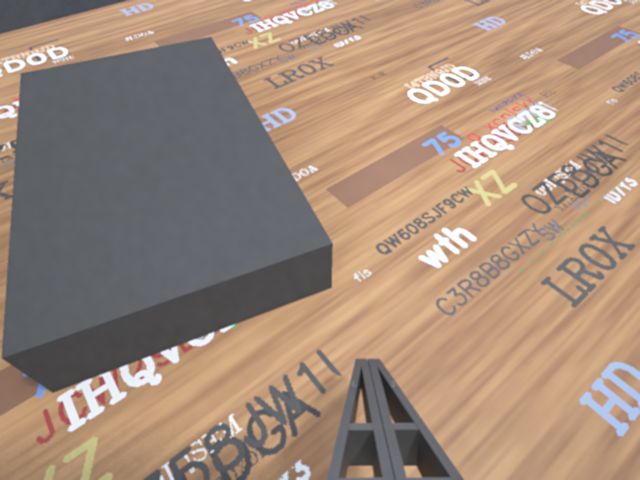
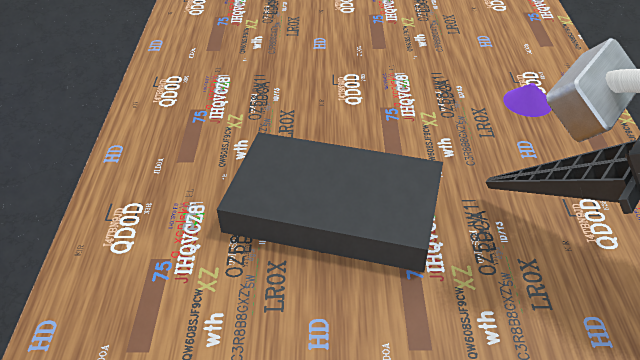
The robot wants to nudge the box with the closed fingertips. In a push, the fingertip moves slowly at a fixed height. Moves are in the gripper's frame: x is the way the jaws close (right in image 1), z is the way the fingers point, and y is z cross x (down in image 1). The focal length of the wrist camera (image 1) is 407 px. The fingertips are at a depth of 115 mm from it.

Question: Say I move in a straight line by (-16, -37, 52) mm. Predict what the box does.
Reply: It slides, and turns counterclockwise by about 10° (seen from above).

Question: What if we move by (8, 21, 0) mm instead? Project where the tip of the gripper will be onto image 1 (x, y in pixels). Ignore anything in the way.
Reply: (393, 432)
